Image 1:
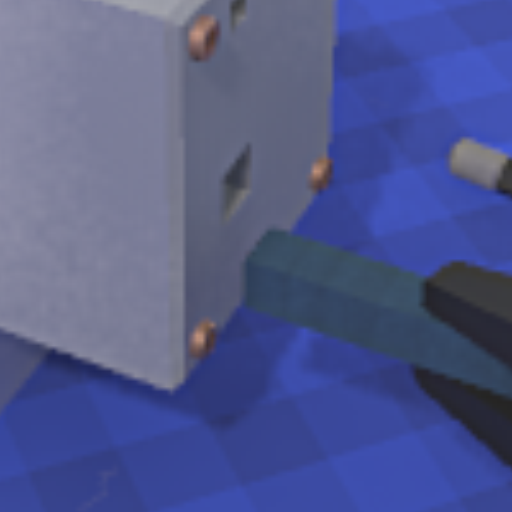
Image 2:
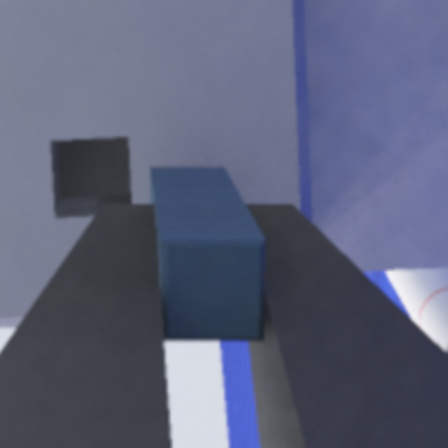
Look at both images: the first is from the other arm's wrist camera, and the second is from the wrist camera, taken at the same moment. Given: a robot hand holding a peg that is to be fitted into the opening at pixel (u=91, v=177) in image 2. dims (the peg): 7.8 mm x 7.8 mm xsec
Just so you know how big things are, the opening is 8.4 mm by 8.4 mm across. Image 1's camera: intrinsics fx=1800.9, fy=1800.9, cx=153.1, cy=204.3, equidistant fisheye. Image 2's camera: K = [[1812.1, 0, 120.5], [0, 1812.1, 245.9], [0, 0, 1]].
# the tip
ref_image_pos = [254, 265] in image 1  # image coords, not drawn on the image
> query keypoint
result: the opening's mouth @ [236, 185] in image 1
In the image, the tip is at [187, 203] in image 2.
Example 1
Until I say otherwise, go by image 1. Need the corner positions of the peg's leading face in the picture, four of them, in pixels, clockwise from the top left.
[267, 230], [265, 271], [242, 301], [244, 260]
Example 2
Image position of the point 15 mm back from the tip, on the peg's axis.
[361, 301]
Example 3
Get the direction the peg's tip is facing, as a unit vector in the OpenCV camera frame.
[-0.89, -0.29, 0.37]
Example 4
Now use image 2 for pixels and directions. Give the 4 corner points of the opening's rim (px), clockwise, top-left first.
[50, 140], [128, 136], [132, 214], [54, 218]
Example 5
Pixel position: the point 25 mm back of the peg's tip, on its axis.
[196, 237]
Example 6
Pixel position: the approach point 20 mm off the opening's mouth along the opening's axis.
[88, 199]
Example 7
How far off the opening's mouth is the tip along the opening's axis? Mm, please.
4.2 mm
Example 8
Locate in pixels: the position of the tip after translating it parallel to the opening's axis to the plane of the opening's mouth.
[185, 199]
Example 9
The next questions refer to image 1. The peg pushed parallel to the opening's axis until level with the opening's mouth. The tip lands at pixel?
[226, 256]
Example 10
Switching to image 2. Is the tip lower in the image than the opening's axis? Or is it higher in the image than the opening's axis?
Lower
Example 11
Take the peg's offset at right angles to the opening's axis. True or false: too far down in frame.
True
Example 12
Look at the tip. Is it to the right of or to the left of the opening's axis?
Right
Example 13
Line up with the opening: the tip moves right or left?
Left
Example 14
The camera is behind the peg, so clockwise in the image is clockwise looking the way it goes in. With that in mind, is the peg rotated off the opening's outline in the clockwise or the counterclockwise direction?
It's rotated off in the clockwise direction.
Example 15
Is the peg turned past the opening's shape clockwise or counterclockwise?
clockwise
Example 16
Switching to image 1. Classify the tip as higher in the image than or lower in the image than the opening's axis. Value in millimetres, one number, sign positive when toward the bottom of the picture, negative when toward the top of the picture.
9.2
